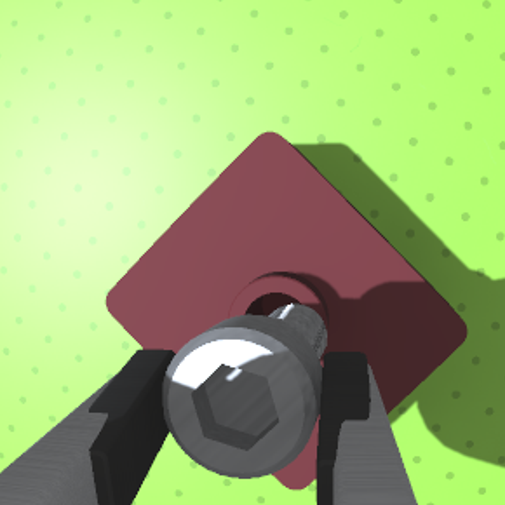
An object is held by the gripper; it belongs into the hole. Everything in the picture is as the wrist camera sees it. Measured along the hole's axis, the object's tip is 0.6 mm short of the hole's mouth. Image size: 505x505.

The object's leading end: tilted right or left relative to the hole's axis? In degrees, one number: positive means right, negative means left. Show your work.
Leading end at [295, 334]
50 mm back along its center line: [254, 384]
If it were straight, that would be at [270, 390]
The difference has a component of 15.9 px left
At about 5.69 px/mm, that's 15.9 / 5.69 = 2.8 mm
Its tail end leans asin(2.8 / 50) = 3° that way, so its leading end points right
Answer: 3

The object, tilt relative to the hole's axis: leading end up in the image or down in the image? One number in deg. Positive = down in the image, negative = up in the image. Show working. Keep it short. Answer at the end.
Leading end at [295, 334]
50 mm back along its center line: [254, 384]
If it were straight, that would be at [270, 390]
The difference has a component of 5.6 px up in the image
At about 5.5 px/mm, that's 5.6 / 5.5 = 1.0 mm
Its tail end leans asin(1.0 / 50) = 1° that way, so its leading end points down in the image
Answer: 1

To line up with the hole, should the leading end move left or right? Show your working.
Leading end at [295, 334], hole at [276, 326]
Gap along the axis ≈ 0.6 mm
Pushed straight in, it lands at [296, 334]
Its miss has a component of 19.4 px right
Scale that way ≈ 4.05 px/mm
Offset = 19.4 / 4.05 = 4.8 mm
Answer: Left

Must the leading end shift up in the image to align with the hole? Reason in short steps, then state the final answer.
Leading end at [295, 334], hole at [276, 326]
Gap along the axis ≈ 0.6 mm
Pushed straight in, it lands at [296, 334]
Its miss has a component of 7.8 px down in the image
Scale that way ≈ 3.98 px/mm
Offset = 7.8 / 3.98 = 2.0 mm
Answer: Yes
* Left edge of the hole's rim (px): [242, 325]
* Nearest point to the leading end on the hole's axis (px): [276, 326]
